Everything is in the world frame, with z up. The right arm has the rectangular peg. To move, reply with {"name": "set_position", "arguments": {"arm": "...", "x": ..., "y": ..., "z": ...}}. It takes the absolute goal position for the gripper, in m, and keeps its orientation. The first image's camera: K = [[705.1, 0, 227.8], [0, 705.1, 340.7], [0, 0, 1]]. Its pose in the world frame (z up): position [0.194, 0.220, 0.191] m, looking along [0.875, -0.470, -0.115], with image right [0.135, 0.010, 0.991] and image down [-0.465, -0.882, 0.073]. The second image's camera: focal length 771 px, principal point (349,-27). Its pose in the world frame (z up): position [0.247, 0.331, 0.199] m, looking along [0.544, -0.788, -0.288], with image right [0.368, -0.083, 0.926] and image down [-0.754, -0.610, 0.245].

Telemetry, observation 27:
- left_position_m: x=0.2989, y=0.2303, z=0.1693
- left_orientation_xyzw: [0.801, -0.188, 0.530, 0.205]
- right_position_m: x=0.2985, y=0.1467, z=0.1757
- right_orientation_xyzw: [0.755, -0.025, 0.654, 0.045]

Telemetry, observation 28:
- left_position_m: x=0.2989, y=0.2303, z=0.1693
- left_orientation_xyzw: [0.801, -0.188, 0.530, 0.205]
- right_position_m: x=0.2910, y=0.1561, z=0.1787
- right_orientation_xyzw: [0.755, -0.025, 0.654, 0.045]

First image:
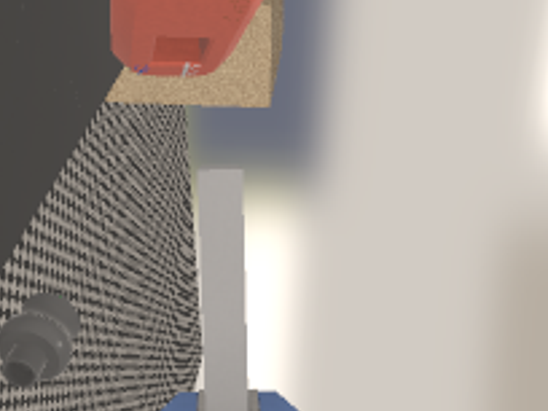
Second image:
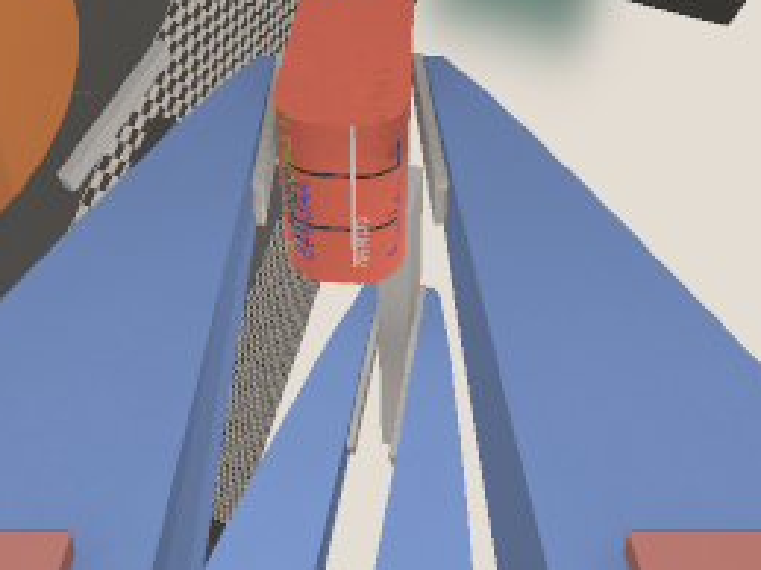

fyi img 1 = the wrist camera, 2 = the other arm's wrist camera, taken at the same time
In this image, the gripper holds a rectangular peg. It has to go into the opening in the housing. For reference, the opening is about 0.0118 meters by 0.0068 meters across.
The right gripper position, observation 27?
x=0.2985, y=0.1467, z=0.1757
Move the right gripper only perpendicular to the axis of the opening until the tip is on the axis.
{"name": "set_position", "arguments": {"arm": "right", "x": 0.2798, "y": 0.1602, "z": 0.1751}}
